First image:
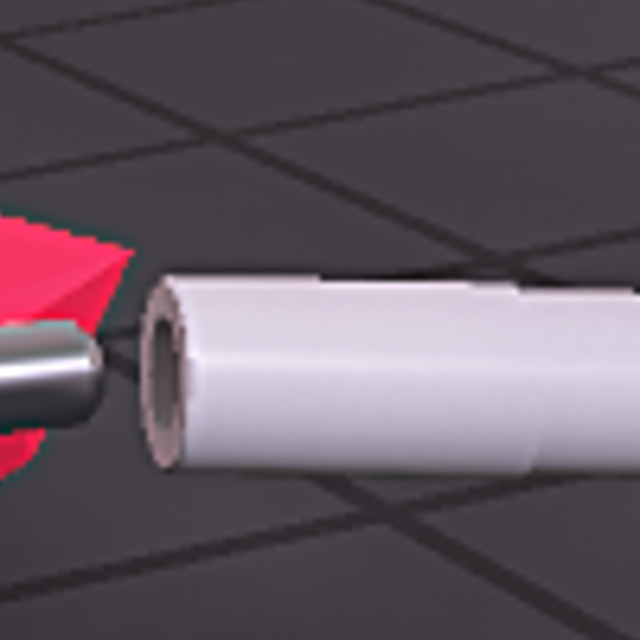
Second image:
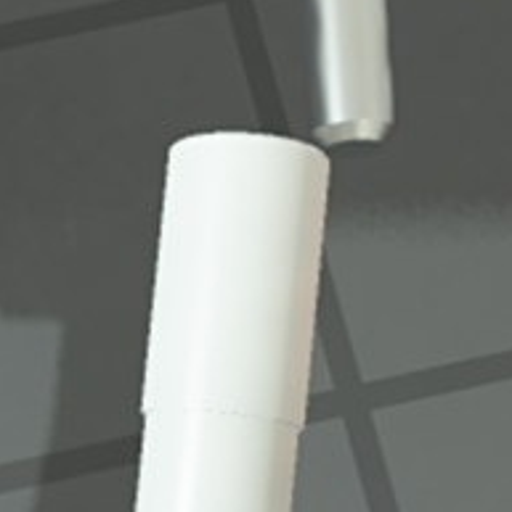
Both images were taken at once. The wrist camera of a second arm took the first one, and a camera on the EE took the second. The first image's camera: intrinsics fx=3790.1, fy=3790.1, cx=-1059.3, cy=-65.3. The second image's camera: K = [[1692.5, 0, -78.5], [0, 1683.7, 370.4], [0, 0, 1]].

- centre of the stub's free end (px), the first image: (92, 370)
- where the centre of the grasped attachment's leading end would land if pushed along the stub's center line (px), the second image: (248, 137)
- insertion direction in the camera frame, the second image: [-0.01, -0.98, 0.20]
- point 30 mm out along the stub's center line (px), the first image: (536, 323)

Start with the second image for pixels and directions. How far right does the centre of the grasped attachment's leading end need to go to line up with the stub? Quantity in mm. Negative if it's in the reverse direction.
8.1

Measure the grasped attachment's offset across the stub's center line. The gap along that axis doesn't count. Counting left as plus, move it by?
-8.1 mm
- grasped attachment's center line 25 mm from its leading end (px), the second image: (217, 466)

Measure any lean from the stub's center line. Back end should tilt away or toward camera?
toward

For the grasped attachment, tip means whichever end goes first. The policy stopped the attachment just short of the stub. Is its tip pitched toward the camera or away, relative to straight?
Its tip is pitched toward the camera.
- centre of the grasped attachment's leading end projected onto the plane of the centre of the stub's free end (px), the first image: (142, 377)
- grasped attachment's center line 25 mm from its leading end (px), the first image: (568, 384)

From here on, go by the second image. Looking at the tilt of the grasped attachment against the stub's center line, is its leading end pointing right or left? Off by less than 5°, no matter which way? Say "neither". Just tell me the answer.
right

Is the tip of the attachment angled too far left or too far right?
Too far right
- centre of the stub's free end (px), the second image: (353, 148)
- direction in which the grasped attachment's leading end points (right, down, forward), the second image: [0.12, -0.99, 0.12]

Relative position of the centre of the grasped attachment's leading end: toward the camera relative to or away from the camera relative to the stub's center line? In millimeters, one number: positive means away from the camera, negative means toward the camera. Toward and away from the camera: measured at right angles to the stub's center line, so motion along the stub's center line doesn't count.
-4.8

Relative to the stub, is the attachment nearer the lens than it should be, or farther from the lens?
Nearer
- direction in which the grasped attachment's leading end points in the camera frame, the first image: [-1.00, -0.02, 0.07]
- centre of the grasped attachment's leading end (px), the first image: (163, 374)
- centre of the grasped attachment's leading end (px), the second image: (249, 154)
